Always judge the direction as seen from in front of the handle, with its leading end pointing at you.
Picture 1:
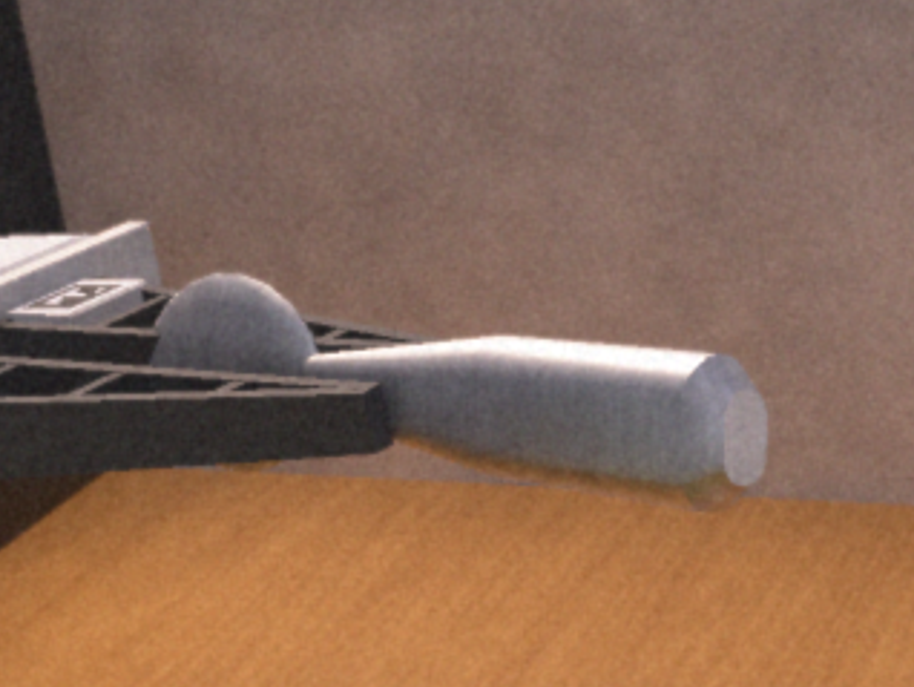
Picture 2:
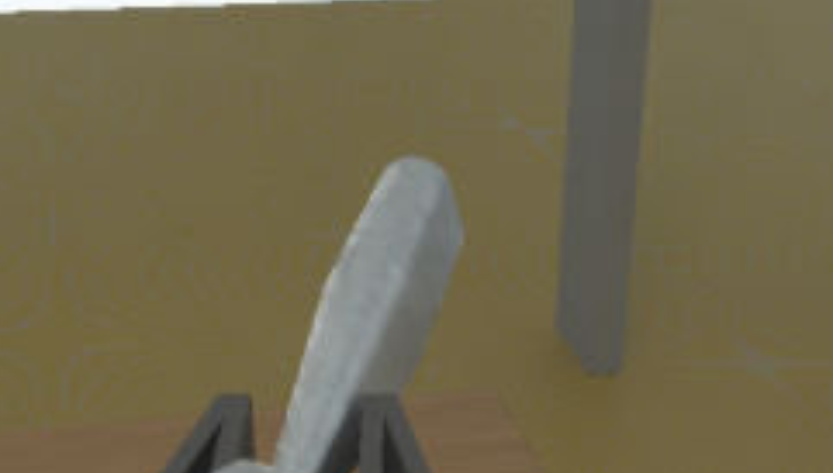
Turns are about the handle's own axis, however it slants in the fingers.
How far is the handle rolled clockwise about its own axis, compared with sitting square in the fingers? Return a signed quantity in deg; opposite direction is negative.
15.3
